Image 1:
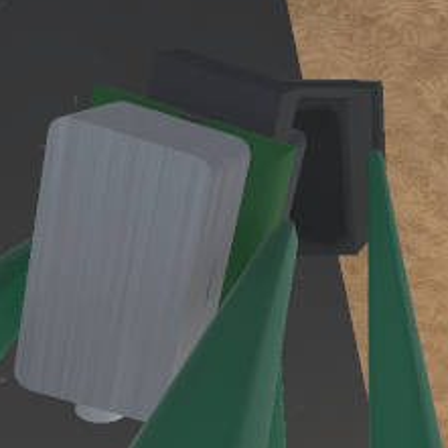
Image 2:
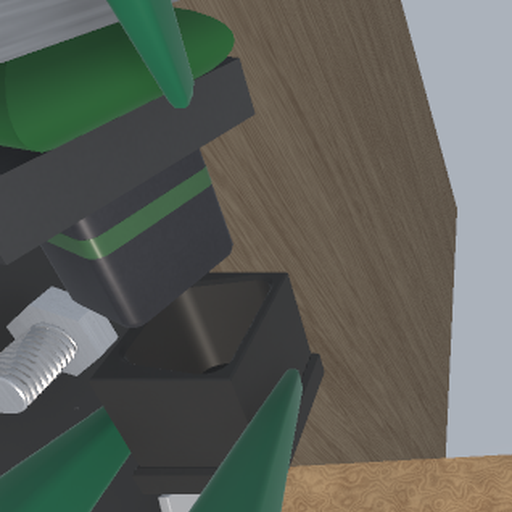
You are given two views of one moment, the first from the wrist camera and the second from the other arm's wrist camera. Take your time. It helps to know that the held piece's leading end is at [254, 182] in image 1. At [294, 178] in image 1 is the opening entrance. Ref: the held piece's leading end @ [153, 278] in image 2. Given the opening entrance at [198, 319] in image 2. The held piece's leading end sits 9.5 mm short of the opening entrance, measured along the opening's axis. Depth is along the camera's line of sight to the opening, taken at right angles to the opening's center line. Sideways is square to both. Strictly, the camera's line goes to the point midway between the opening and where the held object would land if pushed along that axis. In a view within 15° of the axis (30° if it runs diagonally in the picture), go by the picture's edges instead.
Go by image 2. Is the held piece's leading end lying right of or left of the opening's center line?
left
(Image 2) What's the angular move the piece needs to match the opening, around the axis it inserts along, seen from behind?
18 degrees counterclockwise
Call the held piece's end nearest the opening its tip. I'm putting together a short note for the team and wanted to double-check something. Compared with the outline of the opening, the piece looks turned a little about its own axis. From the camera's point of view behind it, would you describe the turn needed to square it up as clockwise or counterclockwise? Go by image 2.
Counterclockwise
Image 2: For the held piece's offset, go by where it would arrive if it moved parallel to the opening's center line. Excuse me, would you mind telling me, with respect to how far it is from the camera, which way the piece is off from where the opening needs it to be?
Too far from the camera
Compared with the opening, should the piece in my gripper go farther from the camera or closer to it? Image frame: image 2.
It should go closer to the camera.
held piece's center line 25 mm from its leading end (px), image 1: [208, 213]
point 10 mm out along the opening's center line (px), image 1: [280, 187]
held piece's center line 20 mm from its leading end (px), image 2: [108, 184]
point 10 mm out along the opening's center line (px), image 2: [180, 278]
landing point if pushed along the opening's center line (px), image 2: [170, 317]
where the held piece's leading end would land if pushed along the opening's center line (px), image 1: [268, 174]
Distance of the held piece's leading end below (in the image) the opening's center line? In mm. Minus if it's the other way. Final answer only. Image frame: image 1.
-3.8
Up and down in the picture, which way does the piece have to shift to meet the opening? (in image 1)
Down
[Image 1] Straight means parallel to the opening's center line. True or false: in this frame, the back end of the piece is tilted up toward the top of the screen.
False
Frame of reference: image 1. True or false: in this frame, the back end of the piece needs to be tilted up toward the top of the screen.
True
